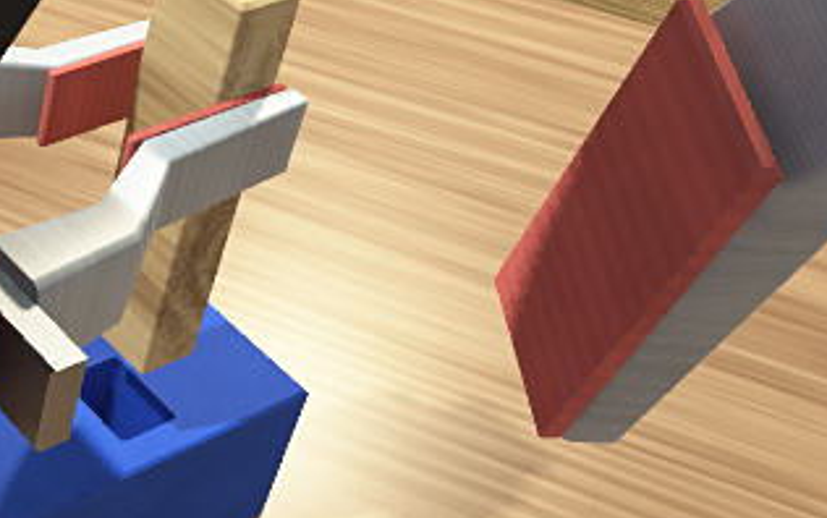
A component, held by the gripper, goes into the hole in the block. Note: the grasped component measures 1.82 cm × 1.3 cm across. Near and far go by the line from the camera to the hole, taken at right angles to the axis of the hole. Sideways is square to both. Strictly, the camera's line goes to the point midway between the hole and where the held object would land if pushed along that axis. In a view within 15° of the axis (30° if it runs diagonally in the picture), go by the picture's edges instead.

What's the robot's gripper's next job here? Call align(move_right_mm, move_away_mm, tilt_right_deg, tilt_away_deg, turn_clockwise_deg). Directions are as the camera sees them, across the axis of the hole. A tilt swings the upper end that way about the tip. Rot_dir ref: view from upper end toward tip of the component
align(-0.2, 0.3, 0, 0, 0)
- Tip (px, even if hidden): [136, 337]
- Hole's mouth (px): [119, 397]
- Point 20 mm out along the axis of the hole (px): [137, 327]
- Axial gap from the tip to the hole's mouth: 17.8 mm
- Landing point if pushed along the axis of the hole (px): [119, 399]
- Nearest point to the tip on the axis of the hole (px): [135, 335]
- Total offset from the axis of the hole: 0.3 mm
